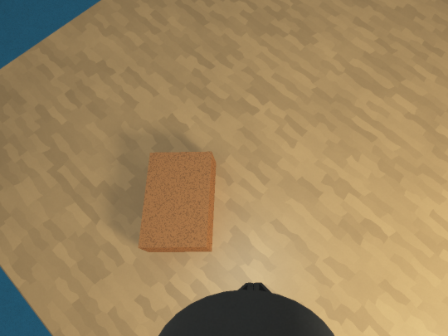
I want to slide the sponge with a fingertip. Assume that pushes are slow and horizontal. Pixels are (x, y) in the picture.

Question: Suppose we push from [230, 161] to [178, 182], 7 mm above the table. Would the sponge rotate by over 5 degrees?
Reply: Yes.
